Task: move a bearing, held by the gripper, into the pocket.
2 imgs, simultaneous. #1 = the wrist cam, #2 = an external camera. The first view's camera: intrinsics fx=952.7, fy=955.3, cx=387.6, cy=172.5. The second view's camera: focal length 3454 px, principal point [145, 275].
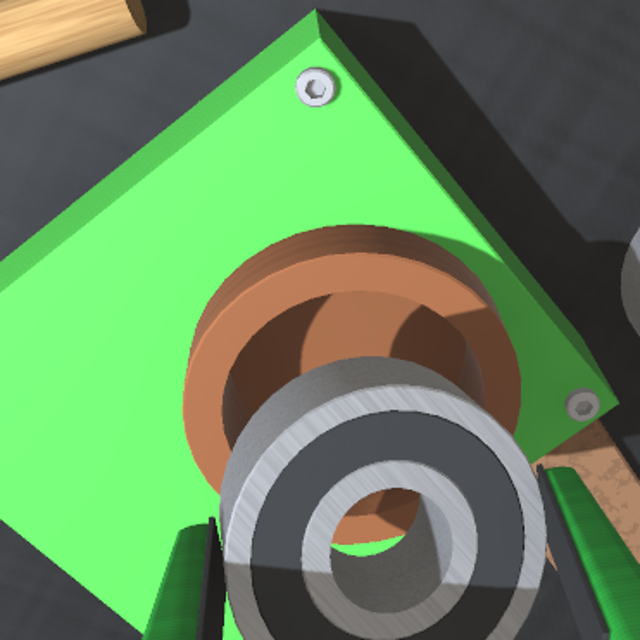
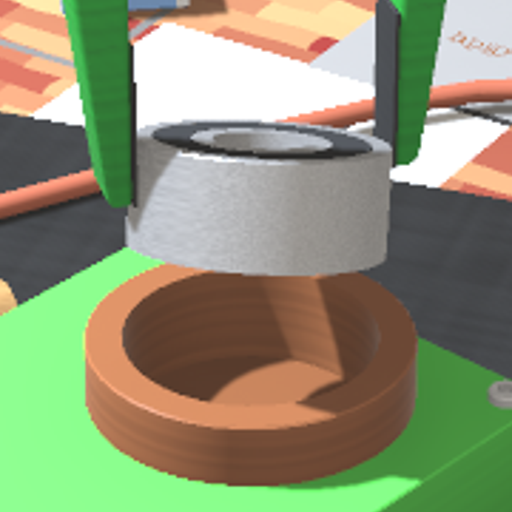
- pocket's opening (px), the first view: [355, 408]
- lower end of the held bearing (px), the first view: [365, 500]
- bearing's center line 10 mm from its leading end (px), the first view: [379, 526]
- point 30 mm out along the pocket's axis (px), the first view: [369, 533]
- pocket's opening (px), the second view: [250, 334]
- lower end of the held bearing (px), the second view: [255, 248]
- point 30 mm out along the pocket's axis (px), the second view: [250, 183]
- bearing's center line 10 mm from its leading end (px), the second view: [259, 190]
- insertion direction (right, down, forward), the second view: [0.01, 0.85, 0.52]
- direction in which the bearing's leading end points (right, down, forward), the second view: [-0.05, 0.98, 0.20]
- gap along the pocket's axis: 19.2 mm
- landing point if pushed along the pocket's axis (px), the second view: [255, 344]
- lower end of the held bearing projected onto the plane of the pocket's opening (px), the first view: [356, 425]

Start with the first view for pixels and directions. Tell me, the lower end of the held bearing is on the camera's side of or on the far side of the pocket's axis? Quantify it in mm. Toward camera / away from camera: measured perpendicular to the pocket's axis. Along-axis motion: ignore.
3.3 mm to the far side

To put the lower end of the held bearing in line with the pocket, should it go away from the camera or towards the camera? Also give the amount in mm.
3.3 mm towards

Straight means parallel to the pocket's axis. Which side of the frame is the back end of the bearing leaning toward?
Right

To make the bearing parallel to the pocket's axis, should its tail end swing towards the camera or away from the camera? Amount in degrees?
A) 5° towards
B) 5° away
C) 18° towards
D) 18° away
D

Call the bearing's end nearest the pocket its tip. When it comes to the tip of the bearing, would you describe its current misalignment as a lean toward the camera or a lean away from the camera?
Away
